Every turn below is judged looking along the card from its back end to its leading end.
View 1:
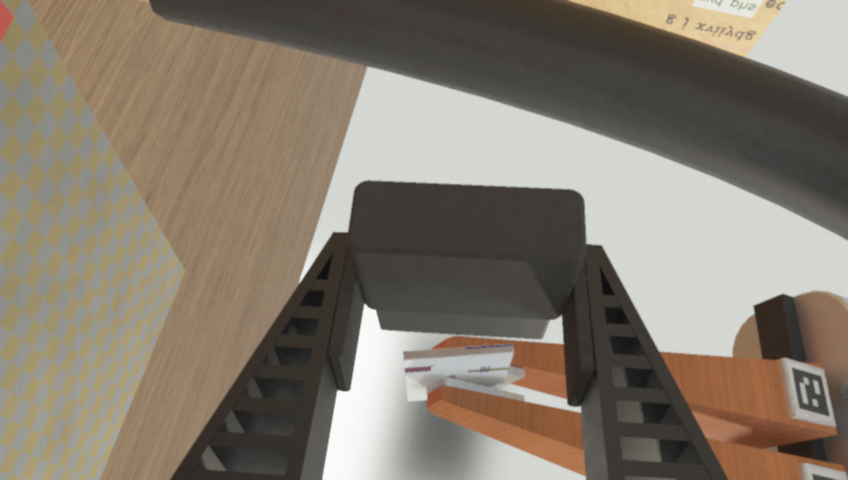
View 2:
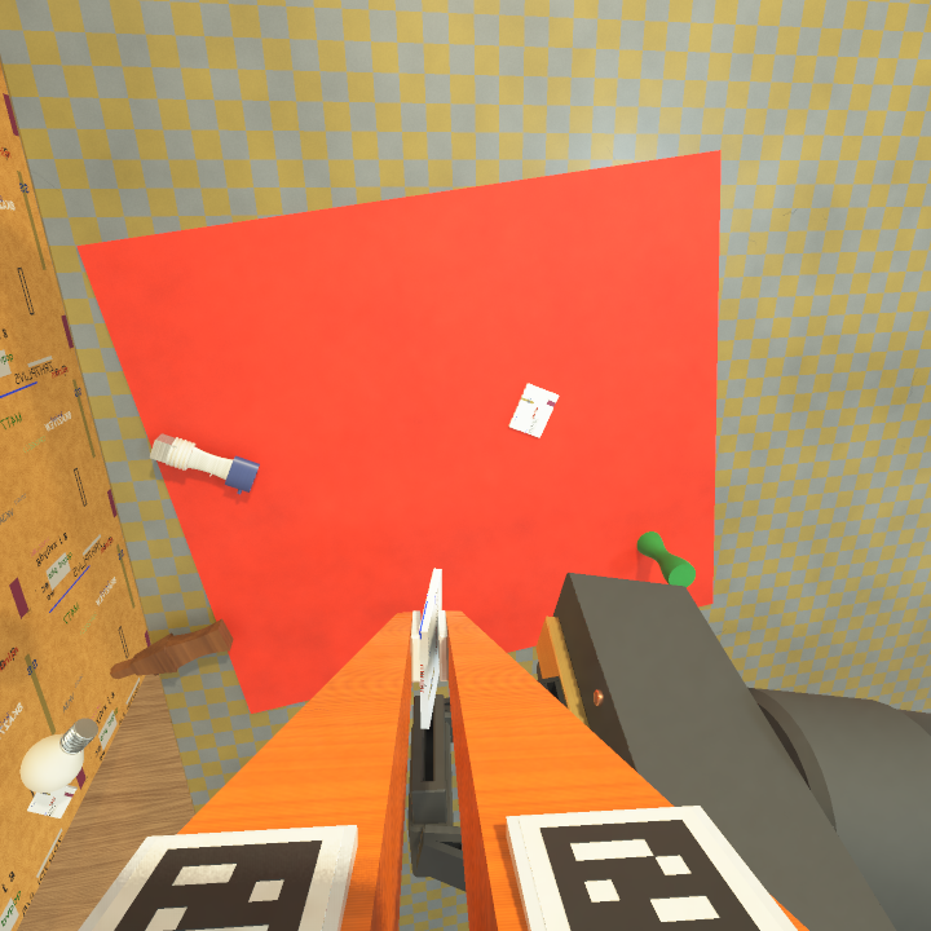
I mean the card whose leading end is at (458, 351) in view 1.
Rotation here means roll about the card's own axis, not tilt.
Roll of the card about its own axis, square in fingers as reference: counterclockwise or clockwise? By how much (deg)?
Clockwise, 9 deg
